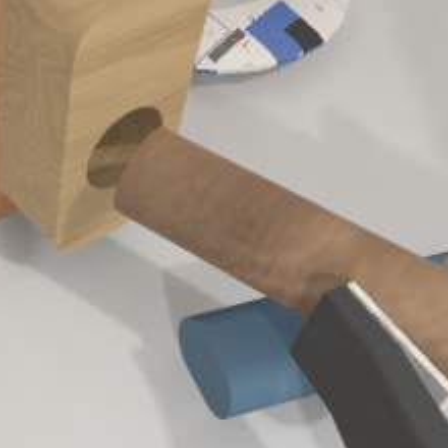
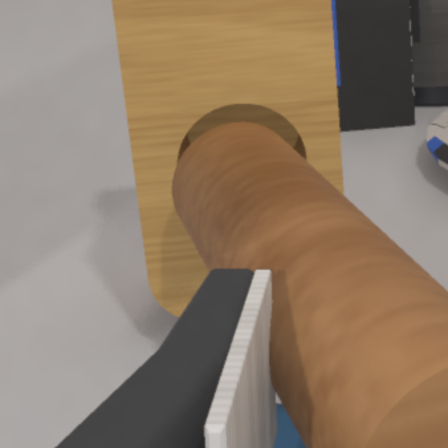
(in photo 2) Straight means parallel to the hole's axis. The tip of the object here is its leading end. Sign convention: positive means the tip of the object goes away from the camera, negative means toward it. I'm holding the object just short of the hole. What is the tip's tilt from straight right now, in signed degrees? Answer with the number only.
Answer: 2

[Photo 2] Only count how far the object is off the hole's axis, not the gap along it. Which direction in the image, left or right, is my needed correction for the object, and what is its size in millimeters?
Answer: Right, 1.2 mm

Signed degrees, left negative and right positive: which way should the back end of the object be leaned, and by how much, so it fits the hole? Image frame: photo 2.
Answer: -16°

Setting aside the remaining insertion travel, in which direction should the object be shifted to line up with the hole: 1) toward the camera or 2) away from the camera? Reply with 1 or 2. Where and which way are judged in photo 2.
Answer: 1

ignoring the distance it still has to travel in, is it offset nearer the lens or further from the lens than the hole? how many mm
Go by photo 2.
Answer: further from the lens, 0.7 mm

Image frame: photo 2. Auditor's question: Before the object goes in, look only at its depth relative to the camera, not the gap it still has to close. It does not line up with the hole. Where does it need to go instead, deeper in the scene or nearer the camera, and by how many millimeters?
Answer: Nearer the camera, 0.7 mm
